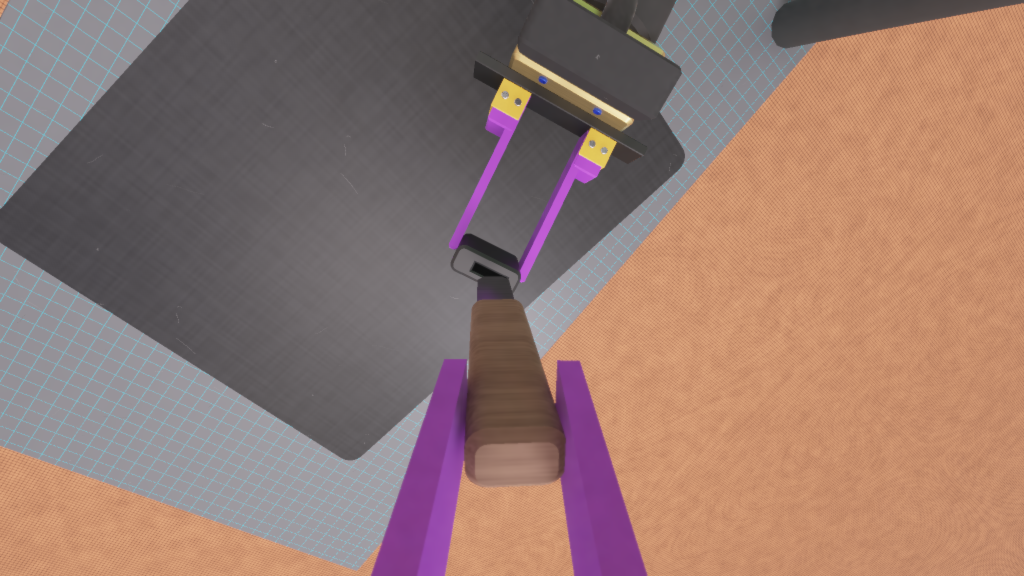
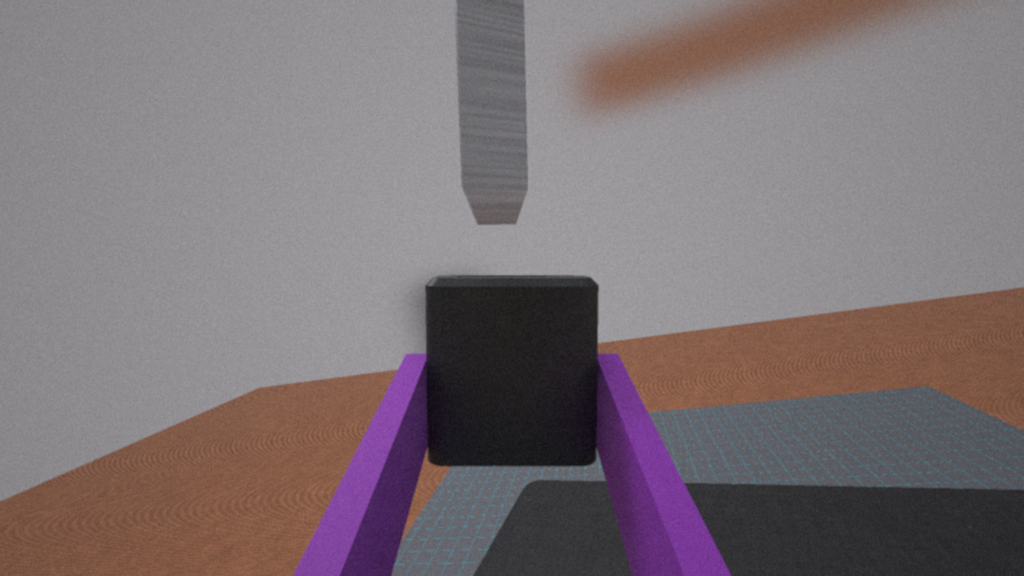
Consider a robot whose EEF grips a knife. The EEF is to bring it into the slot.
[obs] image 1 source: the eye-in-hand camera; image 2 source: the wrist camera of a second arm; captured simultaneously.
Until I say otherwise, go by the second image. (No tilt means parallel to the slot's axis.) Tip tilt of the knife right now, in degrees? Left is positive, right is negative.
-2°

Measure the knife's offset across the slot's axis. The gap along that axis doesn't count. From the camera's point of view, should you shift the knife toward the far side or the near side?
The far side

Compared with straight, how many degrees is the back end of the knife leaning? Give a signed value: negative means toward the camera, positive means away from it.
-2°

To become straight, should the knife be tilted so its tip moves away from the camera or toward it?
It should be tilted so its tip moves toward the camera.

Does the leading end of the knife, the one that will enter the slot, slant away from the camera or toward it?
away

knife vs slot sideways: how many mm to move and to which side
1.1 mm, right

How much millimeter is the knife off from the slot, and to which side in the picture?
1.1 mm to the left

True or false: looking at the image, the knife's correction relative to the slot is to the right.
True
